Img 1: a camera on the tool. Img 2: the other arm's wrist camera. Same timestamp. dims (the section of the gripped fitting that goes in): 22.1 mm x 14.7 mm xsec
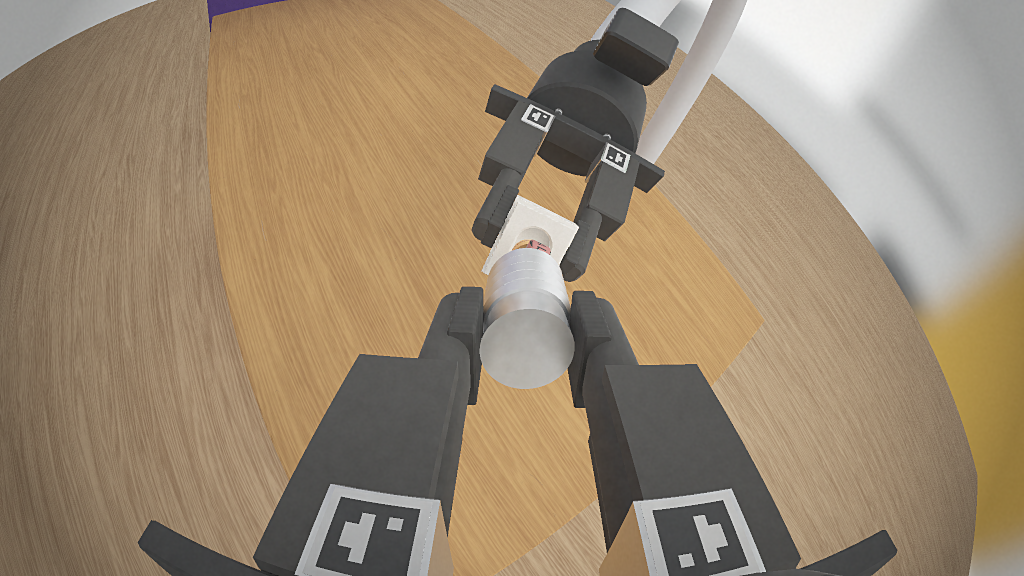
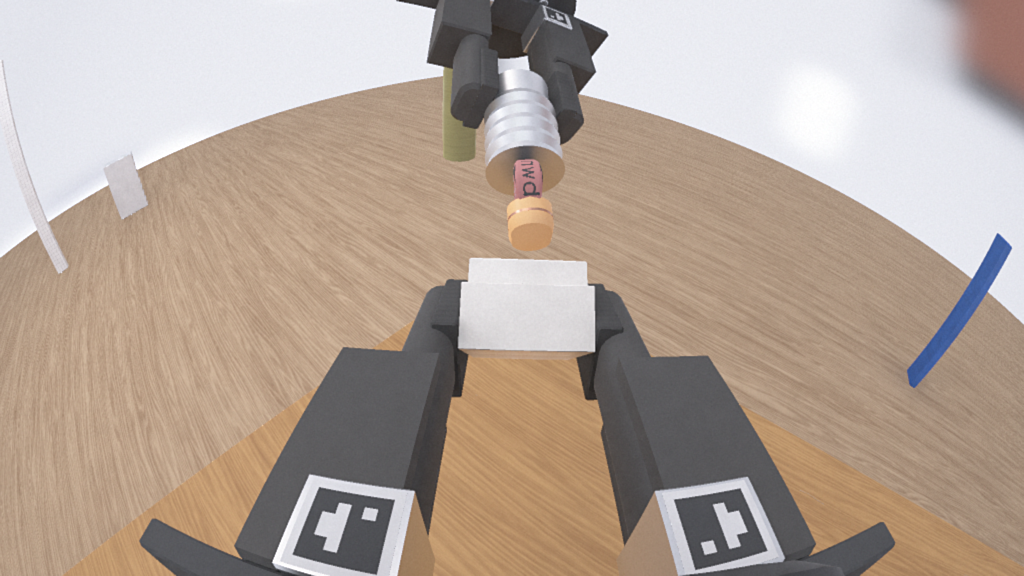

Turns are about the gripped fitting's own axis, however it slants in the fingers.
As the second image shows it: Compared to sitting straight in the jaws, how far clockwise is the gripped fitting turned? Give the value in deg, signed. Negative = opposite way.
-25
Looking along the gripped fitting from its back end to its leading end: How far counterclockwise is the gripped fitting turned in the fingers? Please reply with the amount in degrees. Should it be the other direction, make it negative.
-25
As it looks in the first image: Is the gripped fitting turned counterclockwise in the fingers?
no
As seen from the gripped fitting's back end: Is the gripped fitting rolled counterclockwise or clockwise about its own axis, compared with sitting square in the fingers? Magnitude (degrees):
clockwise, 25°
